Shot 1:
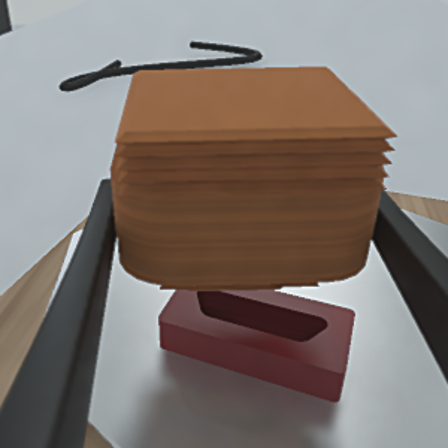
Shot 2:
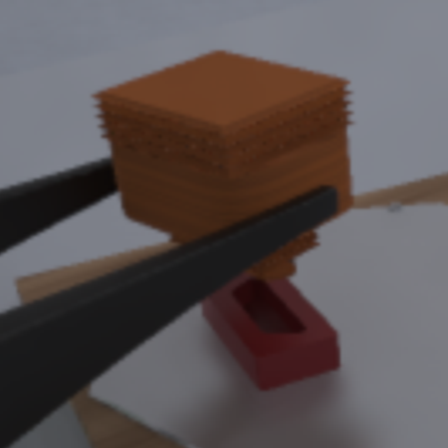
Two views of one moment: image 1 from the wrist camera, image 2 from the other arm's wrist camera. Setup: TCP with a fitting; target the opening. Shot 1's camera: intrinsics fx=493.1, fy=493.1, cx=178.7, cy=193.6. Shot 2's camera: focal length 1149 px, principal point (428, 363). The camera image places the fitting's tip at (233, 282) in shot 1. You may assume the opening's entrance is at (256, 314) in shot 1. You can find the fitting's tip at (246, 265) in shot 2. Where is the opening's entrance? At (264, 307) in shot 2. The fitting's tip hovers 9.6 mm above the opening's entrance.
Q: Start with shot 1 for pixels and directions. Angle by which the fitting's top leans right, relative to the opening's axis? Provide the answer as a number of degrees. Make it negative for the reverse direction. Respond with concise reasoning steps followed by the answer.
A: Tip at (233, 282)
30 mm back along its center line: (238, 169)
If it were straight, that would be at (239, 169)
The difference has a component of 0.6 px left
At about 4.81 px/mm, that's 0.6 / 4.81 = 0.1 mm
Its top leans asin(0.1 / 30) = 0° that way
Answer: 0
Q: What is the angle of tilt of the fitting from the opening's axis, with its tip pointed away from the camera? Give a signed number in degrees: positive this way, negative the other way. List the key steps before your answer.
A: If it were straight, the fitting would be seen about 51° from end-on
It's seen about 51° from end-on
Its top leans 51 - 51 = 0°
Answer: 0
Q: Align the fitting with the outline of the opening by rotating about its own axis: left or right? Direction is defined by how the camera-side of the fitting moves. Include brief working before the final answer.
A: Across its tip, its midline runs from (177, 283) to (290, 280)
Matched to the opening, that would run from (181, 269) to (290, 296)
So it's rolled about 23° right
Answer: left
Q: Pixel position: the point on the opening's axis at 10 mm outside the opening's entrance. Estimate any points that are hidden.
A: (259, 283)
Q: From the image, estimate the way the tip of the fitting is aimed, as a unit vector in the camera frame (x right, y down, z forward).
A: [0.02, 0.87, 0.49]
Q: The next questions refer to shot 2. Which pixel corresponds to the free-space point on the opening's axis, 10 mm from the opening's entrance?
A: (260, 271)
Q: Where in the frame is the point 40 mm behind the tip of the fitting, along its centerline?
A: (224, 111)
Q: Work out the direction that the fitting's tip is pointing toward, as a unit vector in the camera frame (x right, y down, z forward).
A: [0.04, 0.85, 0.53]
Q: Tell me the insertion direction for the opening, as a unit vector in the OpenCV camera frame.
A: [0.04, 0.85, 0.53]
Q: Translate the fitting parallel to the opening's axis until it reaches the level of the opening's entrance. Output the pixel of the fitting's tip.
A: (251, 299)
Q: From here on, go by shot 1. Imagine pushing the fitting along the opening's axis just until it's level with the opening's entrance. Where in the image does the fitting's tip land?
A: (232, 312)
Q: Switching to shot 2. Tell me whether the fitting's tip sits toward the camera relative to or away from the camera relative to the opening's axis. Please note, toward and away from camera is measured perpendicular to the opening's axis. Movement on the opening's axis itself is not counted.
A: away
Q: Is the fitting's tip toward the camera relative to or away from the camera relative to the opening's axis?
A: away
